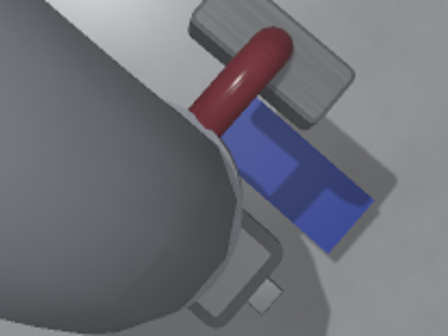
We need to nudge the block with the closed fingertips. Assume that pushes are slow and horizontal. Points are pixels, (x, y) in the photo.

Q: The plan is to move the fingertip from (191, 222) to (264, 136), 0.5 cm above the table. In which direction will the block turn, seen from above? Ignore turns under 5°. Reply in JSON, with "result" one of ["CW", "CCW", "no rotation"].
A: {"result": "CW"}
